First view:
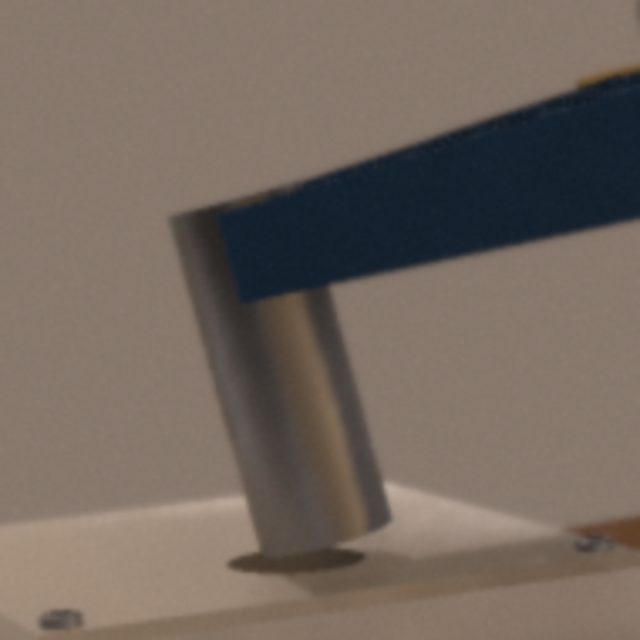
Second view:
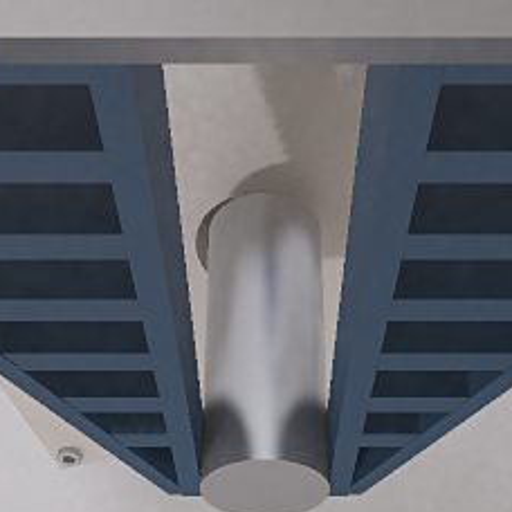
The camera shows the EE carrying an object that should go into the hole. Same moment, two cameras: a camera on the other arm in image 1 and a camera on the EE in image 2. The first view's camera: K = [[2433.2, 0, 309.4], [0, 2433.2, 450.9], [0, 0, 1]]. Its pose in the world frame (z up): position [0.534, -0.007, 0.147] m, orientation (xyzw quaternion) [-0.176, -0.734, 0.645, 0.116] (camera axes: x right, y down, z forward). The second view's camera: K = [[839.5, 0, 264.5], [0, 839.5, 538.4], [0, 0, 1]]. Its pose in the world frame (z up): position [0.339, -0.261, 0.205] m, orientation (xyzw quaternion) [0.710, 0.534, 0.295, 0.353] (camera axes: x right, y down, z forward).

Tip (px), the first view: (326, 535)
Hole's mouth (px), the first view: (296, 560)
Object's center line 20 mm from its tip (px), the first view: (284, 380)
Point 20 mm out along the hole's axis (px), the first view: (287, 400)
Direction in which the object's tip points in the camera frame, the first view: [0.26, 0.96, 0.13]
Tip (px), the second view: (264, 236)
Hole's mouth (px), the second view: (250, 244)
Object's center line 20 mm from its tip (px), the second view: (264, 345)
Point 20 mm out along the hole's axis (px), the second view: (255, 330)
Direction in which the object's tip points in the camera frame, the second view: [0.00, -0.92, 0.40]
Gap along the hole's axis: 3 mm
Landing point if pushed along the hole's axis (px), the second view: (264, 223)
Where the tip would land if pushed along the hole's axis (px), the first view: (328, 560)

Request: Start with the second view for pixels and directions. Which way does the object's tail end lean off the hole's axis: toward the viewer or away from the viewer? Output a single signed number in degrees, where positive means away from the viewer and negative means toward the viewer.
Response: 12

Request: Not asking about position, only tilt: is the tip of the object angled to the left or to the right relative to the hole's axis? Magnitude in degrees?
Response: 3 degrees right

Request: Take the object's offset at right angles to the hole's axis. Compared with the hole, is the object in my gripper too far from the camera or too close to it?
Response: It's too close to the camera.

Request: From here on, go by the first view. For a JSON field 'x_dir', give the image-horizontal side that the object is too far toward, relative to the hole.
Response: right

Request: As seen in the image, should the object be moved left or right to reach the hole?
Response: Left
